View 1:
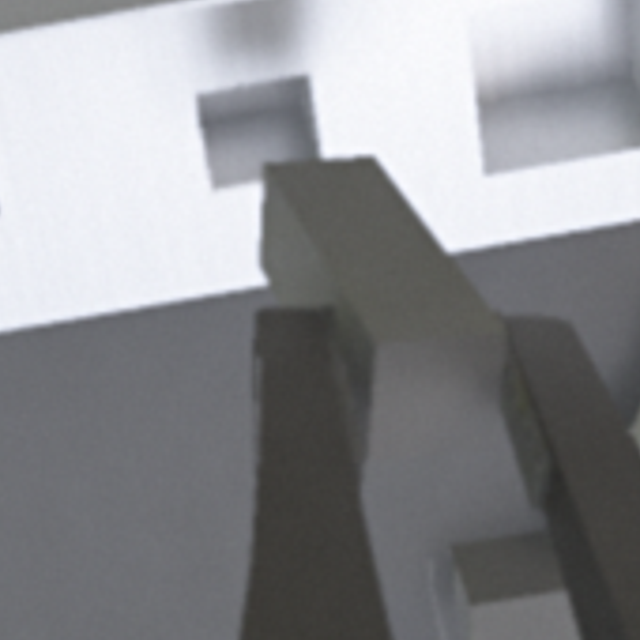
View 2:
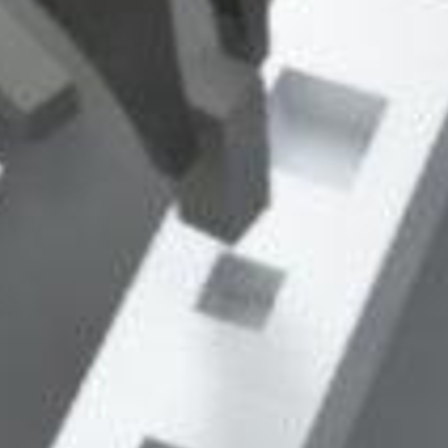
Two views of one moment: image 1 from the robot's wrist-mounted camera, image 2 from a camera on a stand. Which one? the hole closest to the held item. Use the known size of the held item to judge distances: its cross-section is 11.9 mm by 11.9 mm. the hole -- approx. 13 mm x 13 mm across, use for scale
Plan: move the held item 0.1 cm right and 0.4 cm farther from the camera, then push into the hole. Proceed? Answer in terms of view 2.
No. That move goes the wrong way. Tilt the held item's back end 9° closer to the camera, pivoting on its leading end. Turn it 11° counterclockwise, as seen from its back end. Move the held item 0.1 cm right and 0.4 cm closer to the camera. Then push it straight in.

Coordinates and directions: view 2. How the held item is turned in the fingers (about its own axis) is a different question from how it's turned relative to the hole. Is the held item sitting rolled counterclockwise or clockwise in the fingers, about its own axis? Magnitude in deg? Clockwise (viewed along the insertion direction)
1° counterclockwise
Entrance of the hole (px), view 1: (260, 134)
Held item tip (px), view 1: (315, 209)
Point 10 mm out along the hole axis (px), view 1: (274, 184)
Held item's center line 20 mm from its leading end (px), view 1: (384, 316)
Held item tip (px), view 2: (225, 212)
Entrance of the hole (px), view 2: (239, 289)
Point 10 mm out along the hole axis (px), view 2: (236, 261)
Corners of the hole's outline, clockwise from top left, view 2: (220, 247), (288, 270), (259, 332), (191, 309)
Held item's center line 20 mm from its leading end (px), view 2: (218, 134)
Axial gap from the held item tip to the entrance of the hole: 2.0 cm
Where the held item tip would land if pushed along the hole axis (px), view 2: (232, 269)
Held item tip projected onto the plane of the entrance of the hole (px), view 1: (284, 109)

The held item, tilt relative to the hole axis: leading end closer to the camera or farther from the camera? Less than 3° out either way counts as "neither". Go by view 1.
neither
